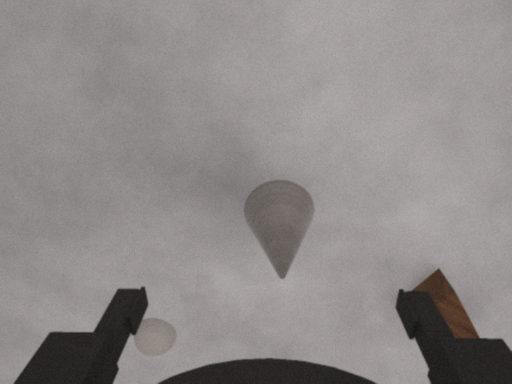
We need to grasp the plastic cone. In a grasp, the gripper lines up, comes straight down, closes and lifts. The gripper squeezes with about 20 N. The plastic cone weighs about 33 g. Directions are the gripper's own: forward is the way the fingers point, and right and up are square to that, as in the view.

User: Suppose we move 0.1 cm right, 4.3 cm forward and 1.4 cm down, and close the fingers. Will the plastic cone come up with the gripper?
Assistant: Yes

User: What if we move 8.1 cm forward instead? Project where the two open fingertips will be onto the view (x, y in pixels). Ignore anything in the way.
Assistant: (189, 201) and (352, 201)

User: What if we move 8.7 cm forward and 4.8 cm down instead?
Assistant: (198, 259) and (343, 260)
